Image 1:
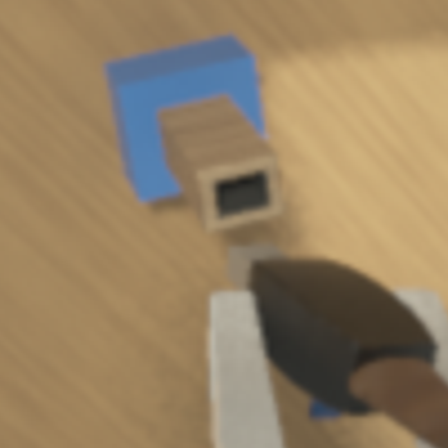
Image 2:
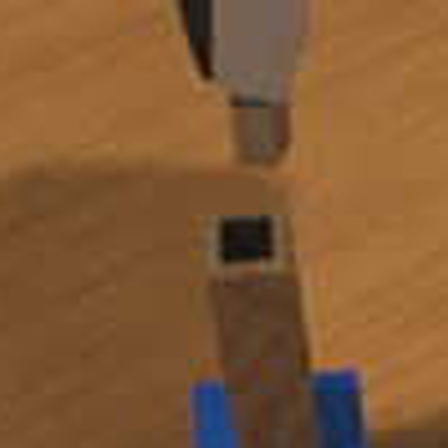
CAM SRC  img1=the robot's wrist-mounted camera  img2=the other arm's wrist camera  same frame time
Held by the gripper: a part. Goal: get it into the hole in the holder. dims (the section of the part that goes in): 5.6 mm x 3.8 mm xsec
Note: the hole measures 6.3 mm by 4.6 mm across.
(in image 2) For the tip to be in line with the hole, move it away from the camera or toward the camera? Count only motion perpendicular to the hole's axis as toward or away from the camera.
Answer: Away

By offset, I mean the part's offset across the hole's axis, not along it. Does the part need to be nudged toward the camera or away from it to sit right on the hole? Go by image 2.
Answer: Away from it

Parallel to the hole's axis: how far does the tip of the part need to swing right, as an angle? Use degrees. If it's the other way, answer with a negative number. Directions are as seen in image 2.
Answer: 1.7

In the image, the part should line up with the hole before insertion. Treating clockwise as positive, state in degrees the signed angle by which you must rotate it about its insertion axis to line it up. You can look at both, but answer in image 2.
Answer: -16.4°

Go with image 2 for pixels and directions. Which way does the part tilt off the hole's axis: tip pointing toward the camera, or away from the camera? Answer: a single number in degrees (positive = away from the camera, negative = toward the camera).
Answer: -10.7

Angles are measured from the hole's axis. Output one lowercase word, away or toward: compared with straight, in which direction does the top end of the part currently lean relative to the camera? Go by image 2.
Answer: away
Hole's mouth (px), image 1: (242, 194)
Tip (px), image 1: (248, 259)
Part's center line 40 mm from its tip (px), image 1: (437, 416)
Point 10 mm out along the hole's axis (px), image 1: (264, 224)
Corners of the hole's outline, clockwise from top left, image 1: (214, 183), (264, 171), (269, 205), (220, 217)
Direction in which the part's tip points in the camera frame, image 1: [-0.33, -0.35, 0.88]
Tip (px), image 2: (265, 154)
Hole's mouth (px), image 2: (246, 239)
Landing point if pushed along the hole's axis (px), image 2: (281, 254)
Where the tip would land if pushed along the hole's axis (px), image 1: (224, 223)

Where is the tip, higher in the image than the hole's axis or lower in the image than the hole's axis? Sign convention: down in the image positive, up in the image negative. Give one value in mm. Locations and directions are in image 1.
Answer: 3.7

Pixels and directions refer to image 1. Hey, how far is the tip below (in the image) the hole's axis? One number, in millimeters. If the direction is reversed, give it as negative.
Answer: 3.7

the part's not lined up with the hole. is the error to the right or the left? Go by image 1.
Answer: to the left

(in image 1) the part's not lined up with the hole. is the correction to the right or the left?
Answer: to the right
